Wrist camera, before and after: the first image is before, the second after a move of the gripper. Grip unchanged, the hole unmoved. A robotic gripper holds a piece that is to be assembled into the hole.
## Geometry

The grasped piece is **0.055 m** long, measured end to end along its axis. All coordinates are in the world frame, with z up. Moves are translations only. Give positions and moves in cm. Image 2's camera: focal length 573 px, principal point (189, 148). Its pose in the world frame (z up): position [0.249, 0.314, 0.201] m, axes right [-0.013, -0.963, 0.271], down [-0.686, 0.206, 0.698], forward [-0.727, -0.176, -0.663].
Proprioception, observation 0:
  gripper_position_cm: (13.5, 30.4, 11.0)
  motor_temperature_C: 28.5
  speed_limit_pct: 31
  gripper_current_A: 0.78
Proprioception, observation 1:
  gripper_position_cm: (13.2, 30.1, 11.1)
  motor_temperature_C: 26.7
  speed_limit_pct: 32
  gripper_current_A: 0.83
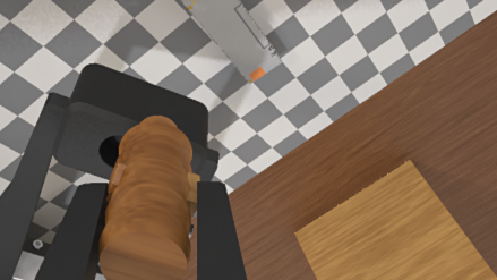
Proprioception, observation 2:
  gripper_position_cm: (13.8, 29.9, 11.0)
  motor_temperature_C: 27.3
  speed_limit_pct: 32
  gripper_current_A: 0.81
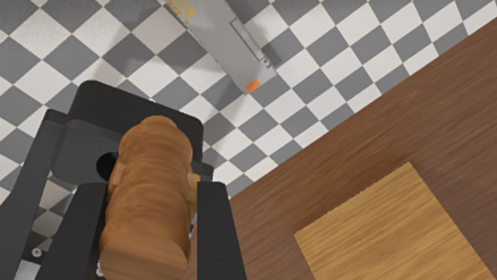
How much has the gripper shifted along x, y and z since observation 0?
(0.3, -0.5, 0.0)
